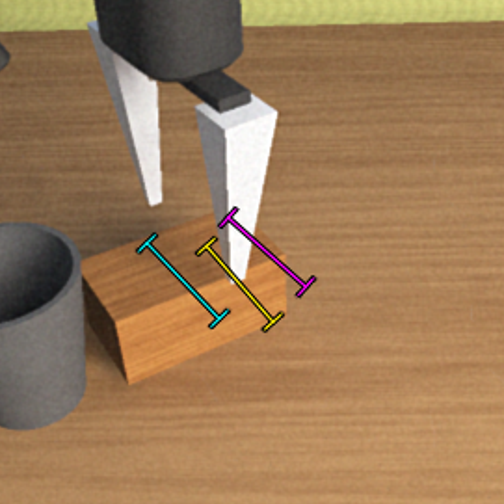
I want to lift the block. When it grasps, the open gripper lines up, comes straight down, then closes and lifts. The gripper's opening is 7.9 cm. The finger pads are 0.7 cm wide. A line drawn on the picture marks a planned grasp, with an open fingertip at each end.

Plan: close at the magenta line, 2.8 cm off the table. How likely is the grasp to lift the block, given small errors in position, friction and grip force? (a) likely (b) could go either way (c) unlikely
c
